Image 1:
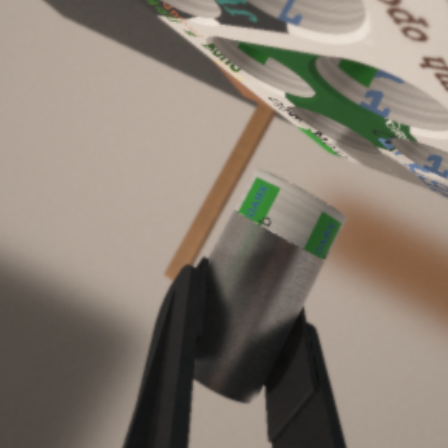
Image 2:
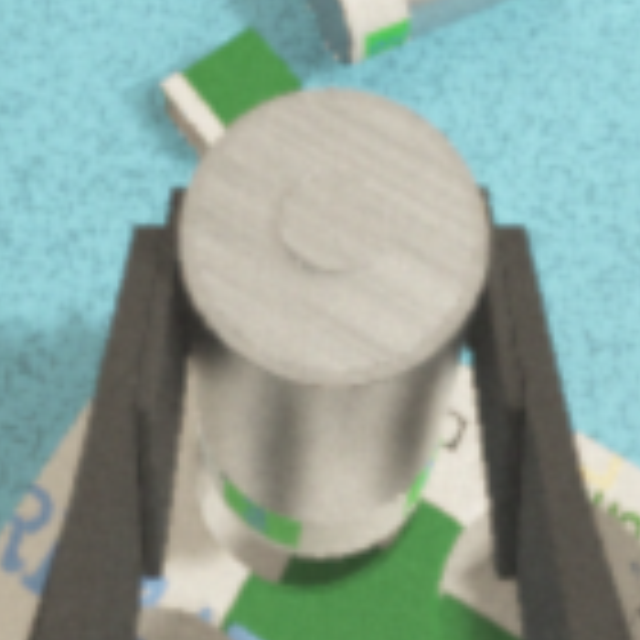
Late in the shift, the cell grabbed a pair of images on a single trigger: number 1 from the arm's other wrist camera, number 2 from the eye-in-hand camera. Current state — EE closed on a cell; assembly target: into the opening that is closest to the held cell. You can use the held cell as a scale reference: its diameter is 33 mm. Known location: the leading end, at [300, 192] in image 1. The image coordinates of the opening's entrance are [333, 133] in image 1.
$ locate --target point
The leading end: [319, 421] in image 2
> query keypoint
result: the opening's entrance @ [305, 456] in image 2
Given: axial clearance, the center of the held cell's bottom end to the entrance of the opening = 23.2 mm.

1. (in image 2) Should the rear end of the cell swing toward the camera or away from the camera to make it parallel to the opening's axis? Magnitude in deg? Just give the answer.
0°
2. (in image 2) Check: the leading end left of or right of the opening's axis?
right
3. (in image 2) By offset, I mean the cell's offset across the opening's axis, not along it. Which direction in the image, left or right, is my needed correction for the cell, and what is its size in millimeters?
Left, 1.8 mm
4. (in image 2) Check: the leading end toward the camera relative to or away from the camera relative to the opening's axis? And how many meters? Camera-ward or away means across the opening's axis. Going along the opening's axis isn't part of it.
toward, 0.0026 m
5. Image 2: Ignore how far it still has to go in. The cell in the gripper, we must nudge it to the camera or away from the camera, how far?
Away from the camera, 2.6 mm.
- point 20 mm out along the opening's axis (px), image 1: [306, 185]
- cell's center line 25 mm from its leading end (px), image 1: [264, 262]
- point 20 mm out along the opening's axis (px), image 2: [307, 408]
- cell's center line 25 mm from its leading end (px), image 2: [324, 352]
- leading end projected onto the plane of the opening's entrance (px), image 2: [315, 475]
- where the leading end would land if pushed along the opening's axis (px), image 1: [332, 131]
